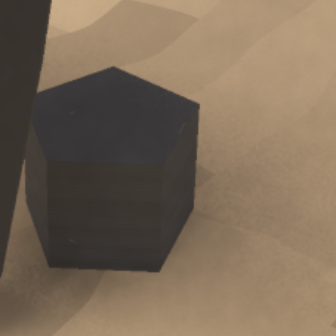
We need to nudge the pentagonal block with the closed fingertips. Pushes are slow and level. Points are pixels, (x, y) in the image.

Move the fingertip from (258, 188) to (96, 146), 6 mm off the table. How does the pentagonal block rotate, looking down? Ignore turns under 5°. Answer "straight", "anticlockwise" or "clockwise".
anticlockwise
